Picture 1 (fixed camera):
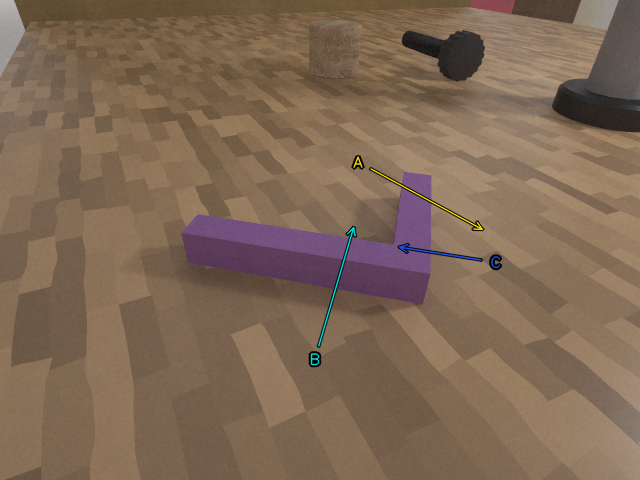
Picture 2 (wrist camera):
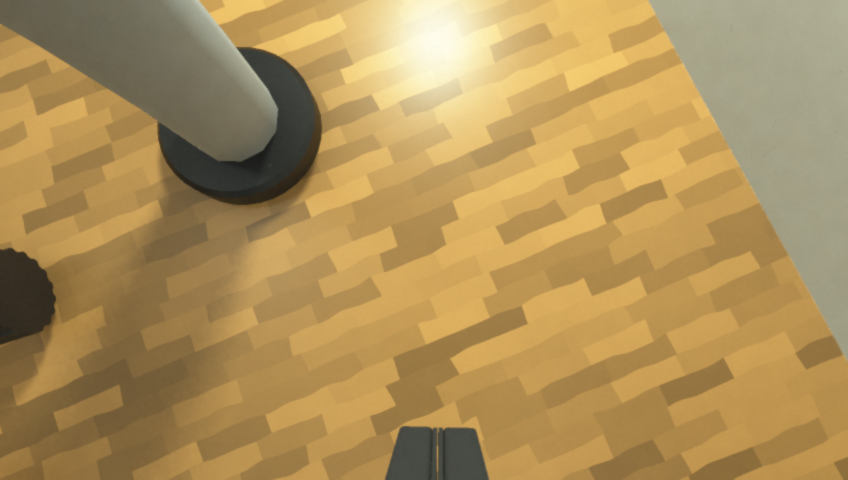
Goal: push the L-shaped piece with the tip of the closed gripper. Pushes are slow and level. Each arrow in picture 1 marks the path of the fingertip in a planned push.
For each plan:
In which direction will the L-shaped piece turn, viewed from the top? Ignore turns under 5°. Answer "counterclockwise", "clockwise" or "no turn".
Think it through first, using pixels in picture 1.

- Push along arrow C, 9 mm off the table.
Center of mass: (351, 240)
Path: (481, 259) to (399, 247)
Looking along the push, its line passes 1 mm left of the center of mass.
That leaves almost no lever to turn it.
Answer: no turn
